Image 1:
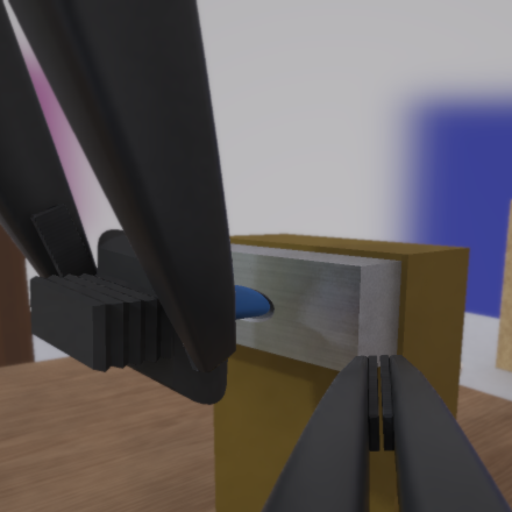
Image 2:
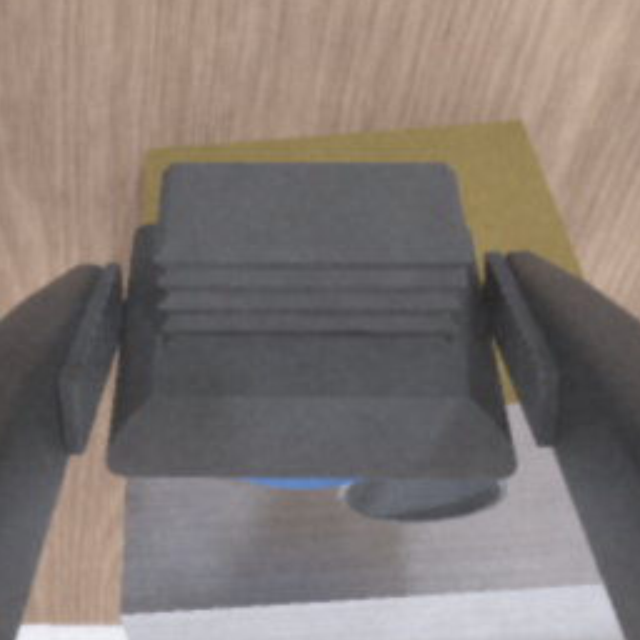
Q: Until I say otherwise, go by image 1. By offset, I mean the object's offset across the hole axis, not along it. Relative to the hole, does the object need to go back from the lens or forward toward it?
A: Back from the lens, 21 mm.
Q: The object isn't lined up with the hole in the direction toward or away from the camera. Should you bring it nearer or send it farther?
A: Farther
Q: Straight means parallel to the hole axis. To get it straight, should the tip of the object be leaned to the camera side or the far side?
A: Lean it 2.1° to the far side.
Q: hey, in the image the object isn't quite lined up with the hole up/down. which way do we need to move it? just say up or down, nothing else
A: down
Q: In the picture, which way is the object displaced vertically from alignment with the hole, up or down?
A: Up
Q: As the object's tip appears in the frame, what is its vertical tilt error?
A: Tip tilted down
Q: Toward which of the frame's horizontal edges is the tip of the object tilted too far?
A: Toward the bottom edge
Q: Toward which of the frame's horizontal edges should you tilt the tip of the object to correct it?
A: Toward the top edge
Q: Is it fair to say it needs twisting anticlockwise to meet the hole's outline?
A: Yes
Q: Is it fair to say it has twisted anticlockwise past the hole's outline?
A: No
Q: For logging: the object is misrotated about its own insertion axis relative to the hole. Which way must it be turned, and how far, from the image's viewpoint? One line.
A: counterclockwise 3.4 degrees
